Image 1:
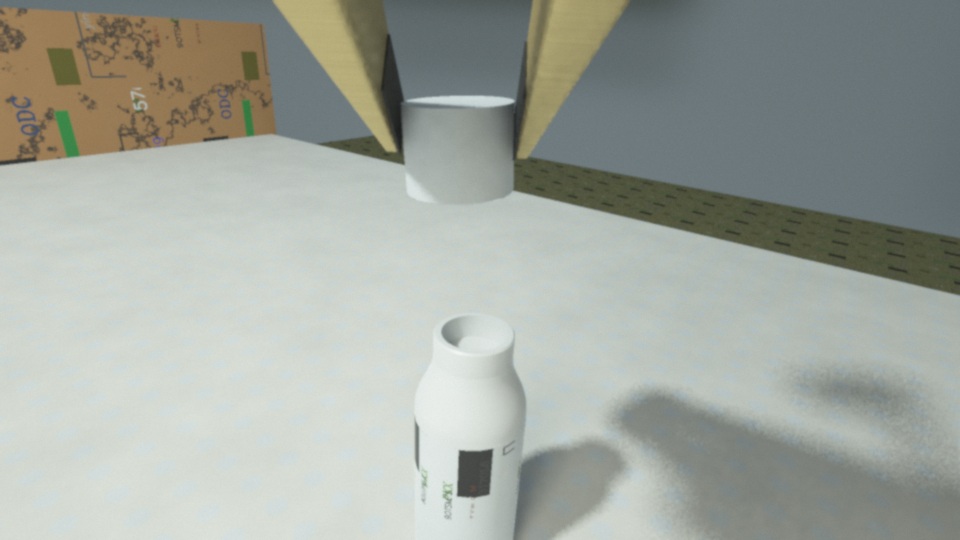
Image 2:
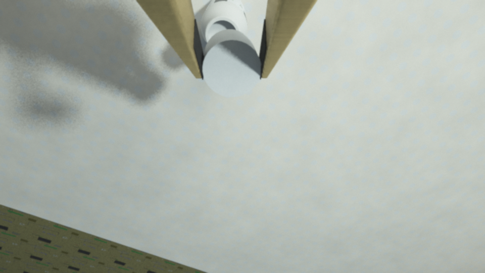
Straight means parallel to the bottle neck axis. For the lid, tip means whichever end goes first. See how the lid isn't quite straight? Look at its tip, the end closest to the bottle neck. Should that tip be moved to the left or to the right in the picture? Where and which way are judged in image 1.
Left
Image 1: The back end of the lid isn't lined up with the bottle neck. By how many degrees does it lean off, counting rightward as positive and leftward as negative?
-4°
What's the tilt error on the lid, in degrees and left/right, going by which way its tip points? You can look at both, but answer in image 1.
4° right
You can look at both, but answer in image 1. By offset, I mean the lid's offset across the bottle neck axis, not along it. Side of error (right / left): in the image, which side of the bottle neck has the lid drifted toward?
Left
